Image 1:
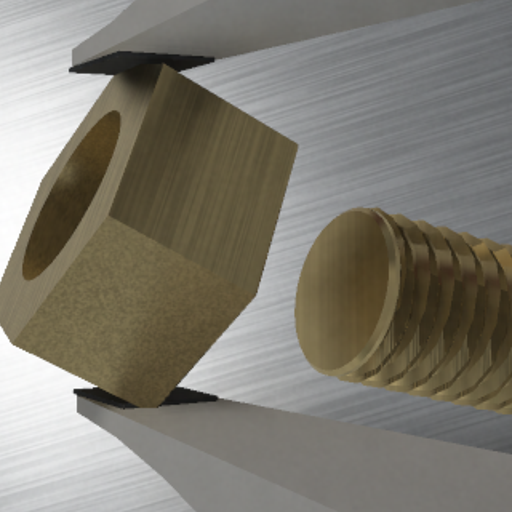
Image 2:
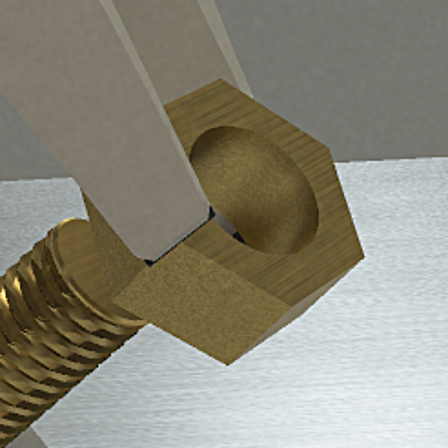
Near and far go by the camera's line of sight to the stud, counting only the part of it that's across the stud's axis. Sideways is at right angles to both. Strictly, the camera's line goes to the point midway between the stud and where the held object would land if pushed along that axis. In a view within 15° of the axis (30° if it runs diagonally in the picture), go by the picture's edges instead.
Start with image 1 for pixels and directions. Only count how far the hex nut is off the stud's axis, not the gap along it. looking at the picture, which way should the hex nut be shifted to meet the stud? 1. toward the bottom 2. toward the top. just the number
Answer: 2
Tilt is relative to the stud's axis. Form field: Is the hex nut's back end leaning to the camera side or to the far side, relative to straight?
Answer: The back end leans 5° to the far side.
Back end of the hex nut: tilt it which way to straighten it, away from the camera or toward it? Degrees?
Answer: Toward the camera, 5°
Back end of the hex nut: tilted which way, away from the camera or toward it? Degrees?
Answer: Away from the camera, 5°
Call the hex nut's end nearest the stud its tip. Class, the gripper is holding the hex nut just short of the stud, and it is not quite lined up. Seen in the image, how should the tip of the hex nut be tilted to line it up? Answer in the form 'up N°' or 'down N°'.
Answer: up 14°
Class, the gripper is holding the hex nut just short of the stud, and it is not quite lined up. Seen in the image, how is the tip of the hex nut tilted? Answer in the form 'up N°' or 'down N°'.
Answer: down 14°
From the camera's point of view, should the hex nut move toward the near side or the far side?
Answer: Toward the near side.
